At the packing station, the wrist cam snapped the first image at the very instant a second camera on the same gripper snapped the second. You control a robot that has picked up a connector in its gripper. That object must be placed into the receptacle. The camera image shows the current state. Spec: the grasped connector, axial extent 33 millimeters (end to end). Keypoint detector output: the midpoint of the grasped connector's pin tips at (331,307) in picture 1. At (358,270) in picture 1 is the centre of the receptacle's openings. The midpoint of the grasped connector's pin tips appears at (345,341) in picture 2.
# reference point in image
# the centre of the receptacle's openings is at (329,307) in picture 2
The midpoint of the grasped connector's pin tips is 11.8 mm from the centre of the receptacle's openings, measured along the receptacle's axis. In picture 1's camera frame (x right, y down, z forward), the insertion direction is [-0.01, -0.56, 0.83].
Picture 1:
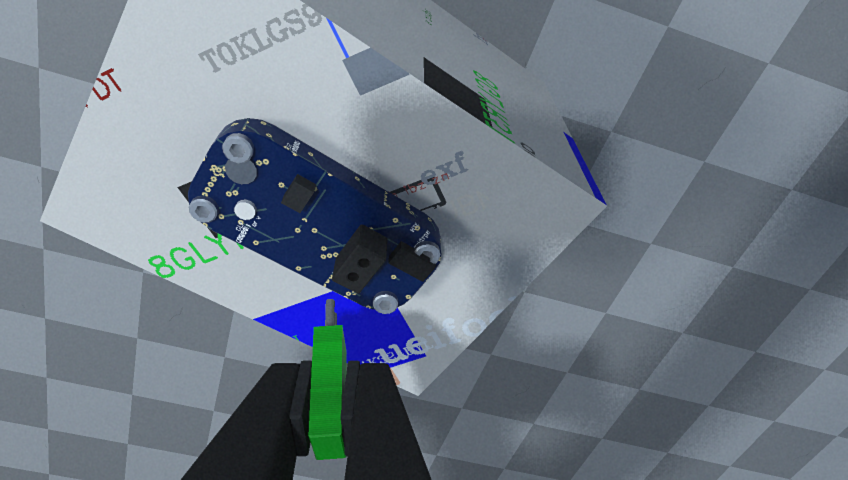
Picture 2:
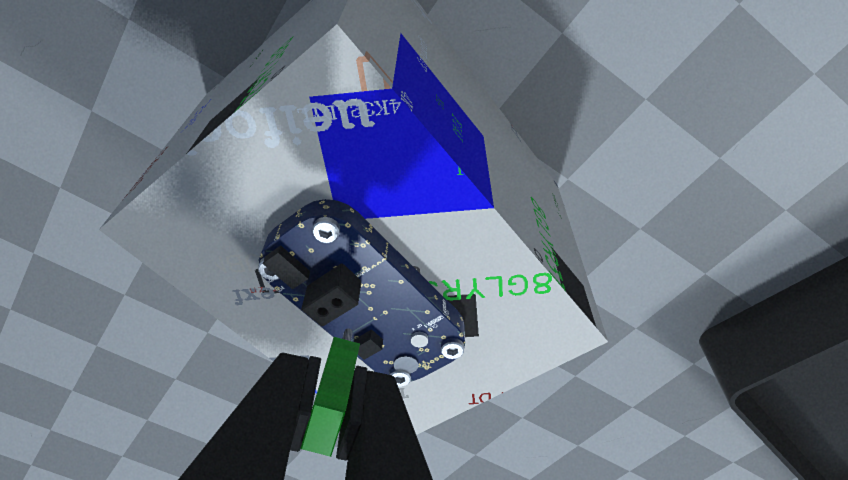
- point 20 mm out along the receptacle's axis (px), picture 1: (351,326)
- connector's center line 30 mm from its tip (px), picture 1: (328,432)
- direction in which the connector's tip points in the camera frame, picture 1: [-0.08, -0.74, 0.66]
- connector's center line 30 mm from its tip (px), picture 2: (325,420)
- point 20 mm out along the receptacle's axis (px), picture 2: (316,366)
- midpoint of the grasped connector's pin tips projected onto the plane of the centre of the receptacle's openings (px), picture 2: (351,307)
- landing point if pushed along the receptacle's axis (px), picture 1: (337,276)

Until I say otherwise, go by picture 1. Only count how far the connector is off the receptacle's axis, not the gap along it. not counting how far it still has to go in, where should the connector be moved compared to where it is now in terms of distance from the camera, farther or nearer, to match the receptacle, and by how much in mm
nearer, 3 mm

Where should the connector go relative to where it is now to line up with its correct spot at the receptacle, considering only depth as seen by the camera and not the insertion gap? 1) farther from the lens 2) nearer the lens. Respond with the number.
2

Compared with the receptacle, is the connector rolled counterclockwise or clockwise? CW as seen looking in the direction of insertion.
counterclockwise

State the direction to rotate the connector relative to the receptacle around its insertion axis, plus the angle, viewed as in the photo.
clockwise, 35°

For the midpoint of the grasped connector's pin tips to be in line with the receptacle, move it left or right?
right

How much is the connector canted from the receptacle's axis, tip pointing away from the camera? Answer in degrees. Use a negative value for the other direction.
-13

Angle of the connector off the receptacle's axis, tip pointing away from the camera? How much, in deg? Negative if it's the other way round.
-13

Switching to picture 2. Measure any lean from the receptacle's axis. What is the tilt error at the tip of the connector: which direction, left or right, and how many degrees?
Right, 3°

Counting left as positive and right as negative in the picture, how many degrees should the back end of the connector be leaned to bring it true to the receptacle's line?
-3°
